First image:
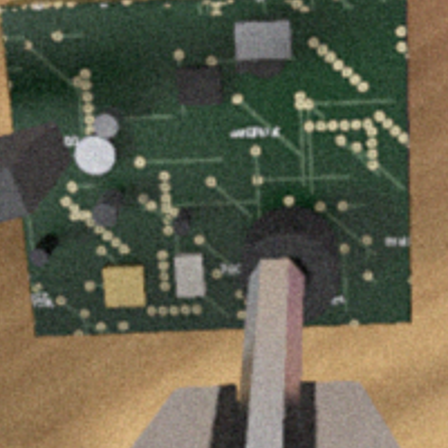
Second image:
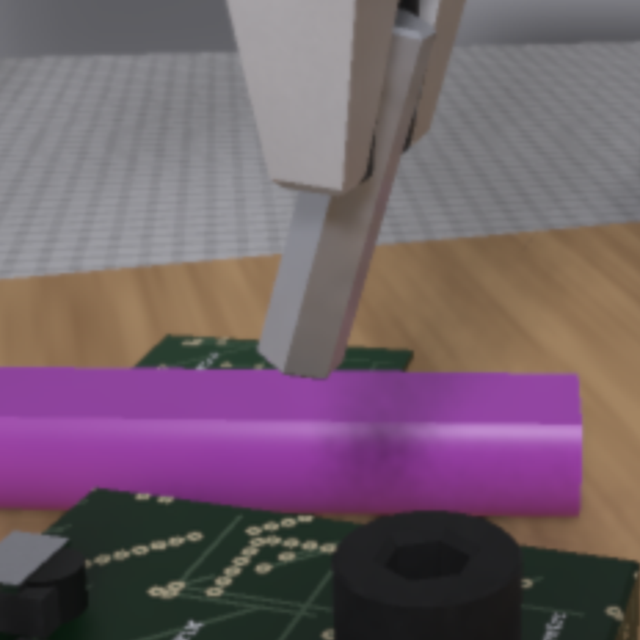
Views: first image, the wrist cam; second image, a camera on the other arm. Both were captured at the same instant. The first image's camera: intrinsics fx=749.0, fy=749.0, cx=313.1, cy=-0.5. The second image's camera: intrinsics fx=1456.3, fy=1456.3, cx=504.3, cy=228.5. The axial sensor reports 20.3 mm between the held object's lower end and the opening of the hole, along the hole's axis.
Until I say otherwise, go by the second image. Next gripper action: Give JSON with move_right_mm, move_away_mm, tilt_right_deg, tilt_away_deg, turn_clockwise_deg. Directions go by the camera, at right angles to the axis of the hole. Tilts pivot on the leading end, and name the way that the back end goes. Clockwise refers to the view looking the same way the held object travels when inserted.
{"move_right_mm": 12.5, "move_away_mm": -3.6, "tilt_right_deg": -16, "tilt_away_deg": 7, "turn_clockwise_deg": 0}
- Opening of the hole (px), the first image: [289, 279]
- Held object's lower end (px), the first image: [276, 273]
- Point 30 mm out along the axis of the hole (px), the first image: [284, 385]
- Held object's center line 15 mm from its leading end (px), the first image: [272, 353]
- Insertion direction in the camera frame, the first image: [-0.01, -0.17, 0.99]
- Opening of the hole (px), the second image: [427, 553]
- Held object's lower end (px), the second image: [299, 360]
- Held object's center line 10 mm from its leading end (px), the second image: [322, 273]
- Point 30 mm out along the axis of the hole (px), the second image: [424, 276]
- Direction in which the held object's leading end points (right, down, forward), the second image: [-0.28, 0.89, 0.36]
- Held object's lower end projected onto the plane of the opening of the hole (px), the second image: [305, 541]
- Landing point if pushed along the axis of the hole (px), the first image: [281, 217]
